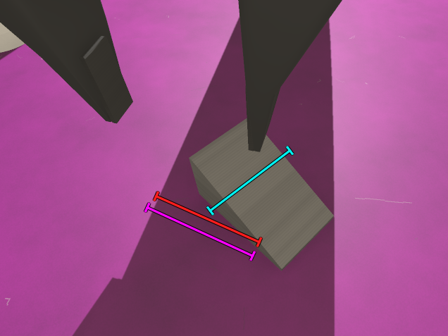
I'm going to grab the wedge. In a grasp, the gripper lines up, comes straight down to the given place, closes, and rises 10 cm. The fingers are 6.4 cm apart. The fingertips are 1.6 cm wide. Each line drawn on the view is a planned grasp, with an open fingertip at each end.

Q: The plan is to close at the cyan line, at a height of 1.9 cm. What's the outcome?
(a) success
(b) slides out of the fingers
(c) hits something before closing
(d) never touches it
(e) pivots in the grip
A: a
